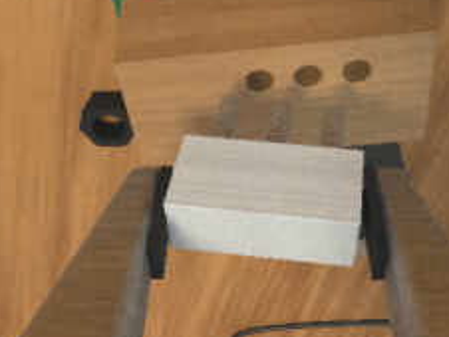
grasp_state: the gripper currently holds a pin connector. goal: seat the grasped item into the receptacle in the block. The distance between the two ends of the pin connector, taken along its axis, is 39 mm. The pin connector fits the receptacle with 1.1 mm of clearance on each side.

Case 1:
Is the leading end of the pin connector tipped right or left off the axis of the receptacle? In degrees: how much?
10° right
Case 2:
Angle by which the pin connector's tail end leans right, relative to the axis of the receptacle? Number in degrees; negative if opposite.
-10
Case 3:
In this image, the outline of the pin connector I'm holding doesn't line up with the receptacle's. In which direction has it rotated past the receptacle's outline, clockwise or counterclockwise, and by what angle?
Clockwise, 5°.
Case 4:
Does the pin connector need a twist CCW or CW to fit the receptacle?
It needs a 5° twist CCW.
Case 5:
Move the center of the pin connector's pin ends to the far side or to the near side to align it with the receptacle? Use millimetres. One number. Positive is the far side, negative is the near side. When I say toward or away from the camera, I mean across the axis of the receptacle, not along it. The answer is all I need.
4.5
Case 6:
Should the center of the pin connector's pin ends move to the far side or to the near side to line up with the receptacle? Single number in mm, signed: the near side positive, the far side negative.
-4.5
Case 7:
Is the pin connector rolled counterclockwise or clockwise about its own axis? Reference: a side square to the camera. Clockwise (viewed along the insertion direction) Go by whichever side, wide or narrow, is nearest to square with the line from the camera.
counterclockwise
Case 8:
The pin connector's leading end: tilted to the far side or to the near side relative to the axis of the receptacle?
far side
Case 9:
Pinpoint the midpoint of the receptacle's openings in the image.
(308, 78)
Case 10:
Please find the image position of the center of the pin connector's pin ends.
(282, 108)
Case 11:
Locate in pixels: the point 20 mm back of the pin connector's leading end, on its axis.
(271, 169)
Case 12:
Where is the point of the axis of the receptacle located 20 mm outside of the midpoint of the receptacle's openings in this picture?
(316, 134)
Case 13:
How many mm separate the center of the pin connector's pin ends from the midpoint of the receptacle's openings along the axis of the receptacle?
14.4 mm
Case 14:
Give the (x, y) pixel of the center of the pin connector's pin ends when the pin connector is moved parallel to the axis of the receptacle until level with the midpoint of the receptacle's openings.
(277, 68)
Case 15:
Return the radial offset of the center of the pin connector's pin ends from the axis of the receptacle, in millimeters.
8.3
